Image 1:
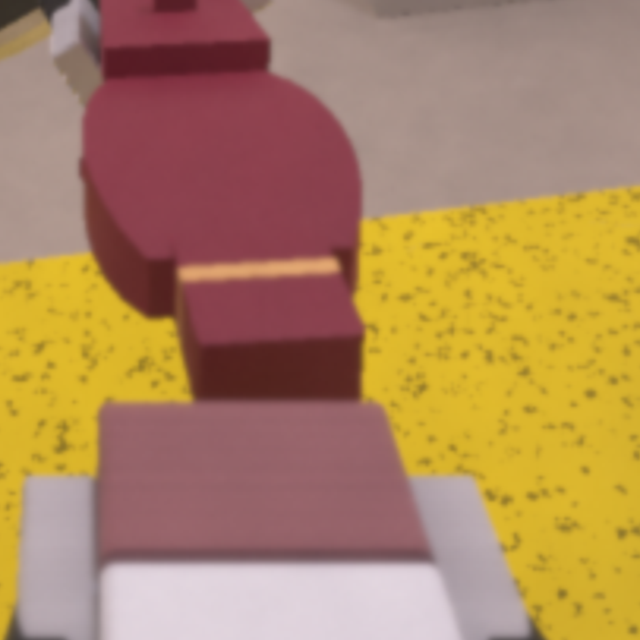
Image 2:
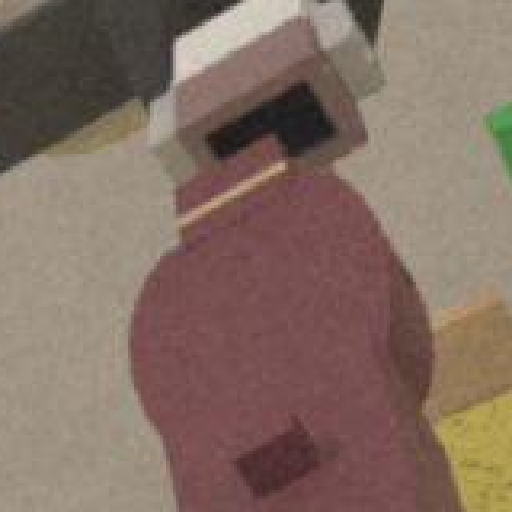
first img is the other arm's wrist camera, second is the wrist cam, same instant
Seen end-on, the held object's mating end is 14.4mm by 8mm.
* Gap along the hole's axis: 11 mm
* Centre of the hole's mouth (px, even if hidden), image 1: (237, 480)
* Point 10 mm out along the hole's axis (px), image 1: (224, 397)
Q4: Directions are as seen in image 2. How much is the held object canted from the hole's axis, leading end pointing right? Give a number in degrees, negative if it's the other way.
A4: -4
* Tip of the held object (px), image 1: (282, 377)
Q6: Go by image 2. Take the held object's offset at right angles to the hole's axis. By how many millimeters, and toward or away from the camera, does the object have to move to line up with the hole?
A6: 1 mm toward the camera.
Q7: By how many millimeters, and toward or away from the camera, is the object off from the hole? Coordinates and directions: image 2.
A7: 1 mm away from the camera.
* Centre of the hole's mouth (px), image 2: (271, 136)
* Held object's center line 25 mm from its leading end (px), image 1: (229, 223)
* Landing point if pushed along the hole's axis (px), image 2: (234, 147)
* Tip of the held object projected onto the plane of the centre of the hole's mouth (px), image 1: (302, 468)
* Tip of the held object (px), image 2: (238, 184)
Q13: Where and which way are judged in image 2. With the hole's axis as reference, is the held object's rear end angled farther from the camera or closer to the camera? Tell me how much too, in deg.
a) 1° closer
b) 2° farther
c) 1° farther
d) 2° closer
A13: d
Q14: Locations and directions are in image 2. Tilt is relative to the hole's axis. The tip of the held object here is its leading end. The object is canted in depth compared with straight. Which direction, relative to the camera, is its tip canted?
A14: Away from the camera
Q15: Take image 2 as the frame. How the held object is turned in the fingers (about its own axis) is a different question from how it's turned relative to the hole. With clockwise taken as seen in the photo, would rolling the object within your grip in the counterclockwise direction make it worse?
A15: Yes
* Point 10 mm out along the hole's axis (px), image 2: (276, 169)
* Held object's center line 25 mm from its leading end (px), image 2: (263, 280)
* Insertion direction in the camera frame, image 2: [0.01, -0.32, 0.95]
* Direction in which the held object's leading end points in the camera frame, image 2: [-0.05, -0.28, 0.96]
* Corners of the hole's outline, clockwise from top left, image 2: (205, 138), (304, 83), (337, 135), (239, 188)
